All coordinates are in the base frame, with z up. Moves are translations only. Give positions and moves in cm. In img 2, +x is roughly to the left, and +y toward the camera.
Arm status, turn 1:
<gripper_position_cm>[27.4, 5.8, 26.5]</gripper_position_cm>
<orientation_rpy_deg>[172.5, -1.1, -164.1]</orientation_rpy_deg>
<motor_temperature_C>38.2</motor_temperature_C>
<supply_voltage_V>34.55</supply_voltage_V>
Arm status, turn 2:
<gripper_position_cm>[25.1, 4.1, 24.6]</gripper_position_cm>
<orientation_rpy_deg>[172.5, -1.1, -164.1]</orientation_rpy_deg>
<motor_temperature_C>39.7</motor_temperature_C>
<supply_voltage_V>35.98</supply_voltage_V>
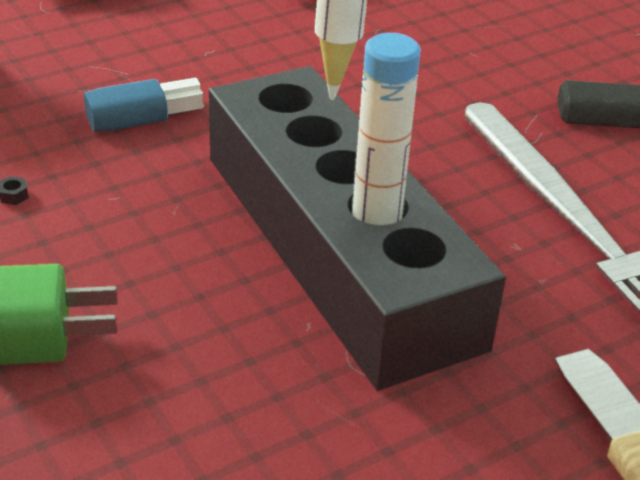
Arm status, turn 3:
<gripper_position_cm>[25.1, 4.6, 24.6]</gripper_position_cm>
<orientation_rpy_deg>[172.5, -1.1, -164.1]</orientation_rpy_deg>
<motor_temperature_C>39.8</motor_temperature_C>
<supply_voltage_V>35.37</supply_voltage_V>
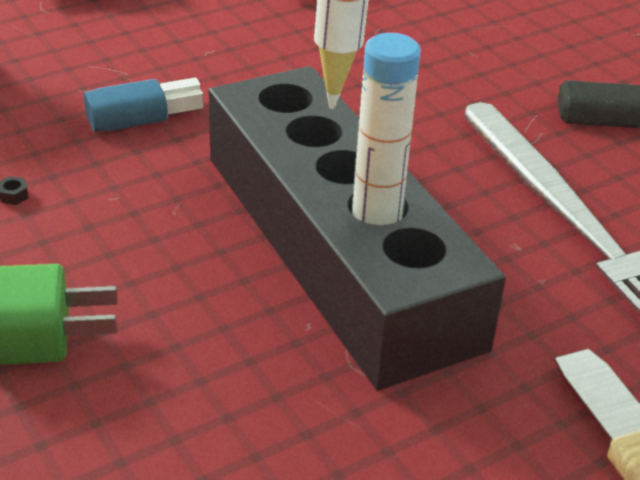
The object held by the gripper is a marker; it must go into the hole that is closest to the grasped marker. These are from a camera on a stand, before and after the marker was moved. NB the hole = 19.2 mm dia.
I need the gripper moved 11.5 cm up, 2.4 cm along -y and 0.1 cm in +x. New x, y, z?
[25.2, 2.2, 36.1]
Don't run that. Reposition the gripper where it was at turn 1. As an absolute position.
[27.4, 5.8, 26.5]
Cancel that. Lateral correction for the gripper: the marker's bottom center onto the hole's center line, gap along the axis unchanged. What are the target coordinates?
[25.7, 4.3, 24.6]
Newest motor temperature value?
39.8 C
